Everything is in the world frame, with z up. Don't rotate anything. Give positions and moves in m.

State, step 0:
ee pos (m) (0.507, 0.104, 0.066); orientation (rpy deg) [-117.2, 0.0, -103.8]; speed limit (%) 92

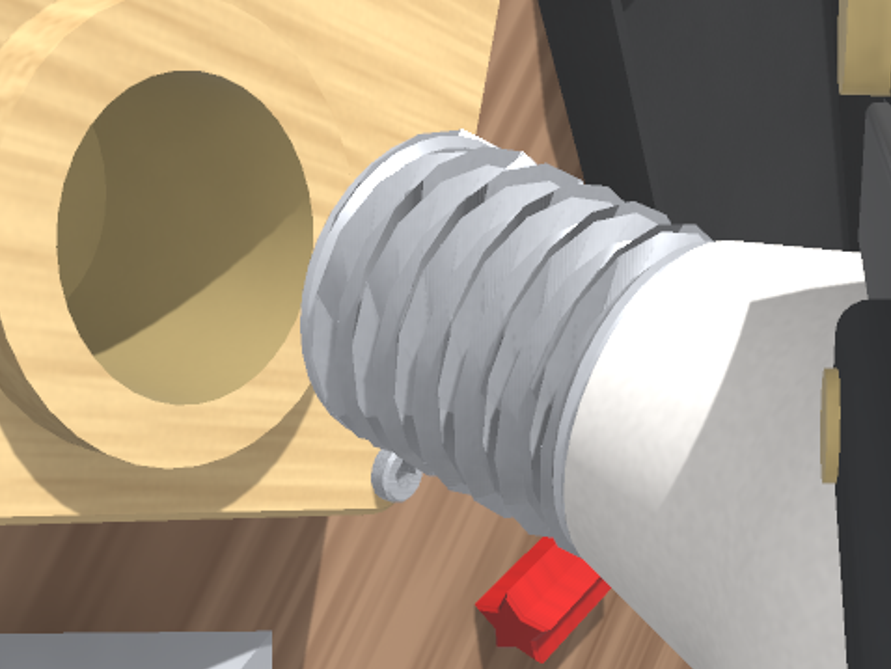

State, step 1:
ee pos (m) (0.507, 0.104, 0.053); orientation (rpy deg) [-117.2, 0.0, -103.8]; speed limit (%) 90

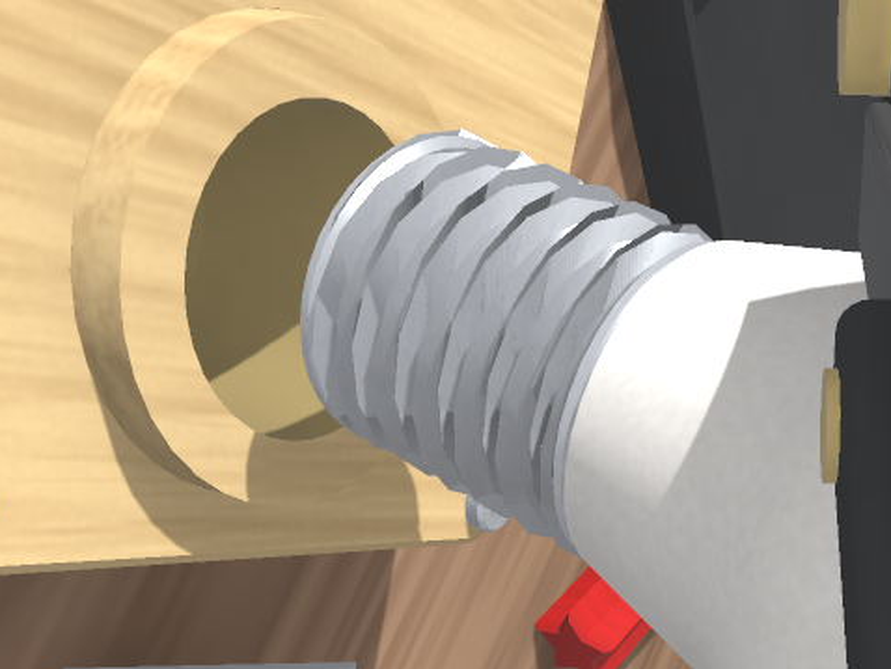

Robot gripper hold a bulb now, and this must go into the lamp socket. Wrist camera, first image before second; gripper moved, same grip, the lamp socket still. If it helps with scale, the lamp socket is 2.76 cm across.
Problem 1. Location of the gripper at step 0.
(0.507, 0.104, 0.066)
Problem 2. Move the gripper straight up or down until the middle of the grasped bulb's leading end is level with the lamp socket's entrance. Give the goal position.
(0.507, 0.104, 0.043)
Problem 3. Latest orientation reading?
[-117.2, 0.0, -103.8]
